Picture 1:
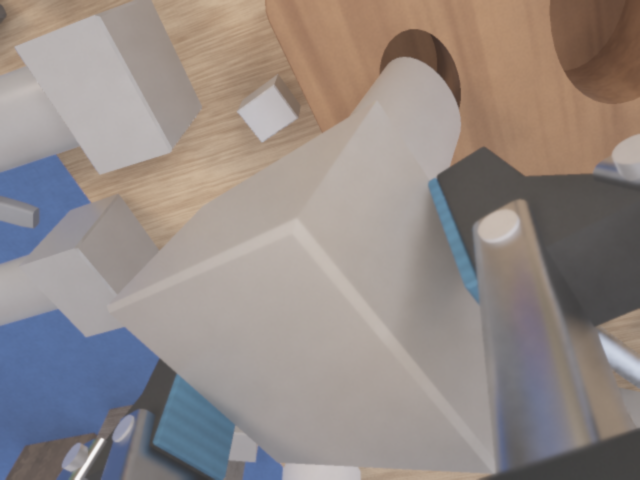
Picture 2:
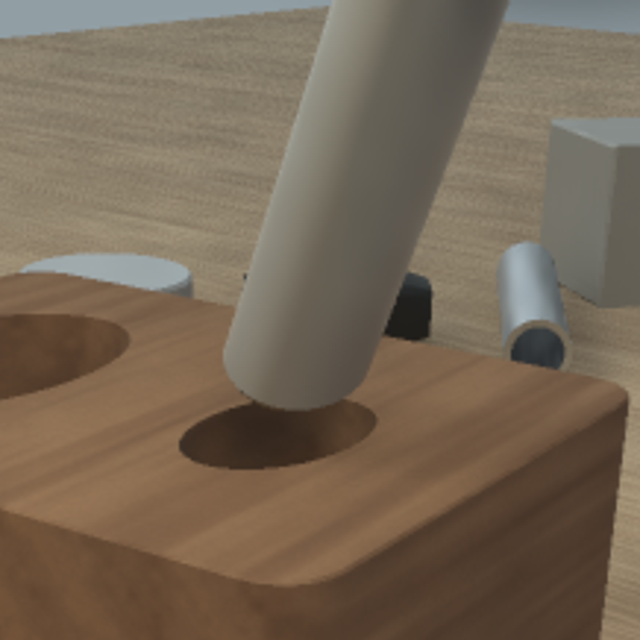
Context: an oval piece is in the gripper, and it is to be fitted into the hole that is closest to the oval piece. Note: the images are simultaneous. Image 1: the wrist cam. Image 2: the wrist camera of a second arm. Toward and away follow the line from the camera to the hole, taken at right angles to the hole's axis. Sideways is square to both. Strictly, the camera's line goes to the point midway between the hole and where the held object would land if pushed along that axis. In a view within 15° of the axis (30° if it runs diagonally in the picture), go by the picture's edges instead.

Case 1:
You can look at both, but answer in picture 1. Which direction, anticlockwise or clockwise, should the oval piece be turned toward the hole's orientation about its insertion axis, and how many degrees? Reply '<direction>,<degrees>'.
clockwise,13

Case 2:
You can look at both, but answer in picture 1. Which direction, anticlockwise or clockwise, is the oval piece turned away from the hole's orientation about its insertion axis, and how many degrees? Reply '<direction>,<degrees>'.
anticlockwise,13

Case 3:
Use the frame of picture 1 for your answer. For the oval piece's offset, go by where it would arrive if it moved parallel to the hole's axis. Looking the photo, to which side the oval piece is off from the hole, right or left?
Left

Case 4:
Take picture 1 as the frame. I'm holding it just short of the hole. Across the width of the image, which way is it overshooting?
To the left.

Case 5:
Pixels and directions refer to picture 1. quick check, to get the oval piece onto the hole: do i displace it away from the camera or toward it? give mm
toward the camera, 1 mm

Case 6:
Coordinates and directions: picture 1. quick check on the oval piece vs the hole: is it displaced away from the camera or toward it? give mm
away from the camera, 1 mm

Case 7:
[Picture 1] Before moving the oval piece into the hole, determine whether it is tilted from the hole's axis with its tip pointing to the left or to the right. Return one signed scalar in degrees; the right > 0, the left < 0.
20

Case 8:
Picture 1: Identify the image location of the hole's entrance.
(420, 88)

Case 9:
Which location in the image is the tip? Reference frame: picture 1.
(421, 105)

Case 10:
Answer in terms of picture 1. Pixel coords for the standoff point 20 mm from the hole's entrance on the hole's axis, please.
(431, 108)

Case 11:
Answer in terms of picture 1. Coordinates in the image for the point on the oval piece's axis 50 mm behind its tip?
(379, 190)

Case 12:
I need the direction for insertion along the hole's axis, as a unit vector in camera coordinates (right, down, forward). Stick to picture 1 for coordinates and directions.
[0.02, -0.58, 0.82]

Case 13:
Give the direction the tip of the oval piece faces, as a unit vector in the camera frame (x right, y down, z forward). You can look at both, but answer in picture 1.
[0.36, -0.62, 0.69]

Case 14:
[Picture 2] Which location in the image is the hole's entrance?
(280, 430)

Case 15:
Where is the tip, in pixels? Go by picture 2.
(296, 361)

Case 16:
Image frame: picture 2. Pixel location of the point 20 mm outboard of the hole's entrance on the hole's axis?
(282, 302)

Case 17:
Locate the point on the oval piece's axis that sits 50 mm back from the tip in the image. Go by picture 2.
(407, 44)

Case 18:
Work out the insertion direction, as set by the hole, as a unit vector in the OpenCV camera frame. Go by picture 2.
[-0.02, 0.88, 0.47]

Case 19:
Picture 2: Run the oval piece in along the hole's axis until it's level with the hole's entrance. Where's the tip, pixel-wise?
(295, 430)

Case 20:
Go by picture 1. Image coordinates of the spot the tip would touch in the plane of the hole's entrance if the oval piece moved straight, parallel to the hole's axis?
(416, 95)
